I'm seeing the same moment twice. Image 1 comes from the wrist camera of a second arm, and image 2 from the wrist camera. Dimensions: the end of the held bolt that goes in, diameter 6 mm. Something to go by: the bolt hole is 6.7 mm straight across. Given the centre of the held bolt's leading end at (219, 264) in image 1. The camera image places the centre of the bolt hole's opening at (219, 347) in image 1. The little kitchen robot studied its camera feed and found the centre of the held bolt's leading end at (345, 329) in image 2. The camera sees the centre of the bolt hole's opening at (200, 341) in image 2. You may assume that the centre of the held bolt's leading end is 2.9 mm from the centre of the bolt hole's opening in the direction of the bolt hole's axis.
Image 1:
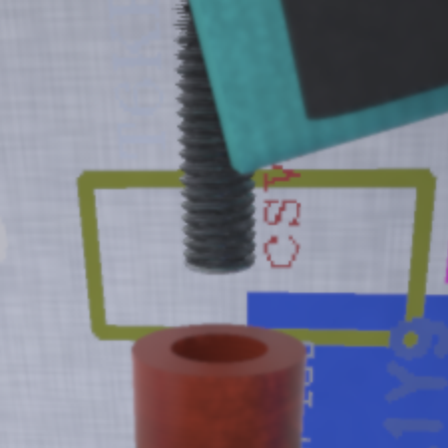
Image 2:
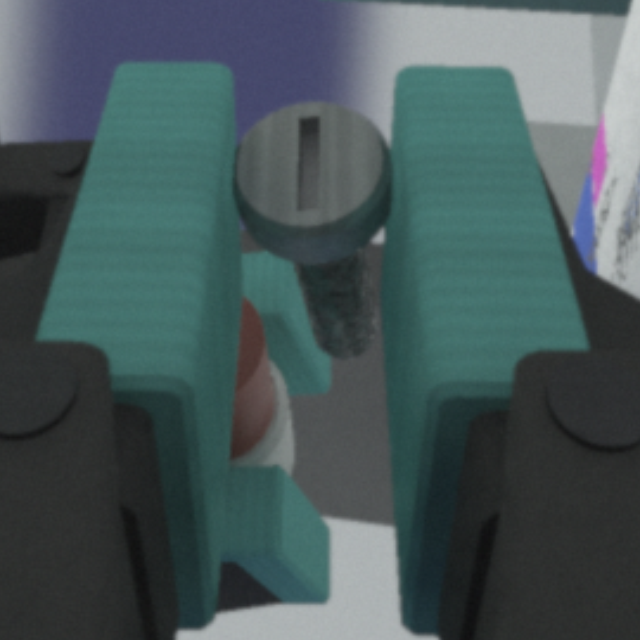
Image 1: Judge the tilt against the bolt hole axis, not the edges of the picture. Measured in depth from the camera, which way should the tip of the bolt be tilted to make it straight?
Toward the camera
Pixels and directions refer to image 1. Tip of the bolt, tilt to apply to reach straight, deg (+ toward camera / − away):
6°
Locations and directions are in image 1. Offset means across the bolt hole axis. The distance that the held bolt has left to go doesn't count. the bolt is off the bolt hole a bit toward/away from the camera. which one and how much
away, 13 mm
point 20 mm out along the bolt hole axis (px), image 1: (222, 13)
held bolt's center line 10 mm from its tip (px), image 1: (216, 133)
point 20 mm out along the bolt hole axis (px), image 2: (171, 236)
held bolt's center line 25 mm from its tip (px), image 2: (311, 173)
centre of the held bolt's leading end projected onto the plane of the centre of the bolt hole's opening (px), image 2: (345, 342)
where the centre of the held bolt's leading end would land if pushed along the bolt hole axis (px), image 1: (219, 298)
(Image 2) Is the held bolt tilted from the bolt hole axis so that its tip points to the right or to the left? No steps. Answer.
right
